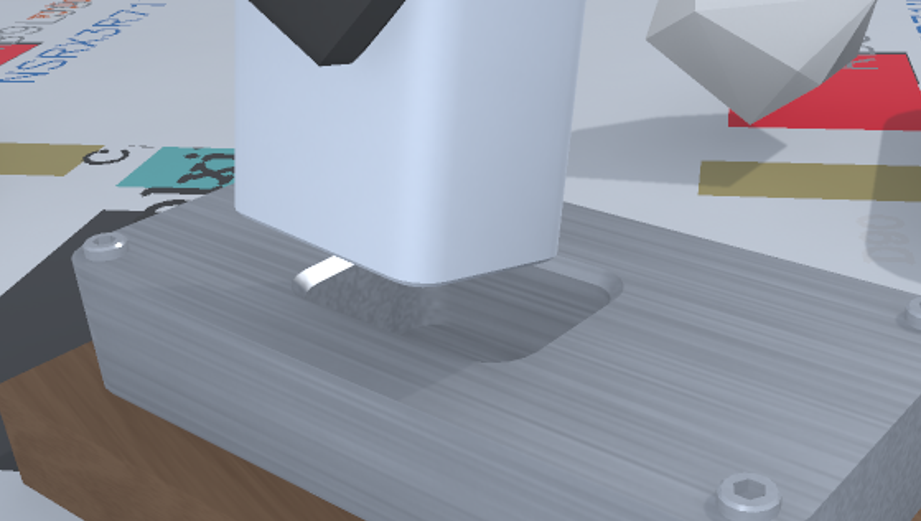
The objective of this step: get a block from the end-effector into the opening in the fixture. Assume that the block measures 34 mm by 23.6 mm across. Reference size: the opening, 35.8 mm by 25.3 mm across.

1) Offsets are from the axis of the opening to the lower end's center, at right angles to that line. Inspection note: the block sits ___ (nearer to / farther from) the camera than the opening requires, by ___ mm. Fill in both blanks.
Nearer to, 11.2 mm
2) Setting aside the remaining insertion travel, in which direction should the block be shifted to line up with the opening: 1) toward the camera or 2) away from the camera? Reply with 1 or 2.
2
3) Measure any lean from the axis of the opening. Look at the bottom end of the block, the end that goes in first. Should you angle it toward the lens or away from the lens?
away
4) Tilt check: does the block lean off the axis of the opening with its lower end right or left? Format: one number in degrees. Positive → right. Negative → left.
-8.5
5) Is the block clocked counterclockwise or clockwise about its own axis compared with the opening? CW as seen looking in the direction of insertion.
clockwise
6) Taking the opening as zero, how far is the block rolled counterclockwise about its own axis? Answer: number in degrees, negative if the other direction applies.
-5.5
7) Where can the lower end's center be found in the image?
(393, 234)
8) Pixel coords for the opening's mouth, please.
(455, 283)
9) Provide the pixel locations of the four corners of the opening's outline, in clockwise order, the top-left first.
(288, 285), (419, 220), (625, 282), (501, 363)
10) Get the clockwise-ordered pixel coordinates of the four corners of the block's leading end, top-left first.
(229, 210), (375, 190), (562, 258), (416, 291)
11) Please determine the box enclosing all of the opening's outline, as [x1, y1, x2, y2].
[288, 220, 625, 363]
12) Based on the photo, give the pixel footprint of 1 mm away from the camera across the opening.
3.4
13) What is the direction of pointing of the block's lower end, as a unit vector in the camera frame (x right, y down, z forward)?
[-0.10, 0.91, 0.40]
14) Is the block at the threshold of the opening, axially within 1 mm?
no
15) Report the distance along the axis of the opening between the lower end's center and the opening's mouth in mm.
12.4 mm
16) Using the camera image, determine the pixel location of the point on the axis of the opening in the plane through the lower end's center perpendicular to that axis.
(449, 193)
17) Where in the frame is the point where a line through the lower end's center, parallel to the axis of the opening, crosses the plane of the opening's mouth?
(403, 328)
